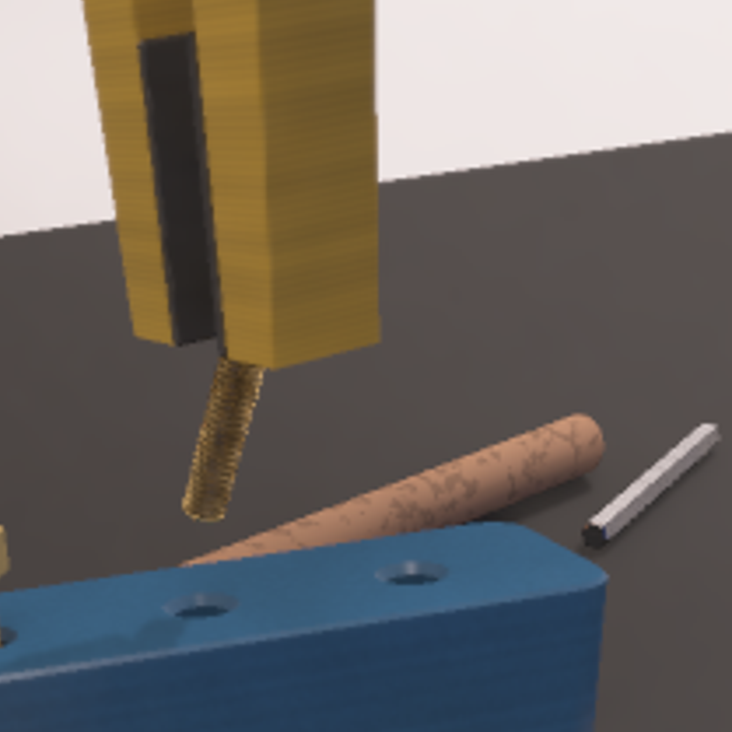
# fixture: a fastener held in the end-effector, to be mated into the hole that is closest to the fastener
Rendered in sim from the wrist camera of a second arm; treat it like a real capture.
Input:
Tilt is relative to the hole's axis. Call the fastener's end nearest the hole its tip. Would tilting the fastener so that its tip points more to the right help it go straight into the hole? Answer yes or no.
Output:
yes

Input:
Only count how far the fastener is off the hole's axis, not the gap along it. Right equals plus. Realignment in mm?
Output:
-0.6 mm

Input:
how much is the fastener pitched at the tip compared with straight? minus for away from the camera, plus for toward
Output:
-14°
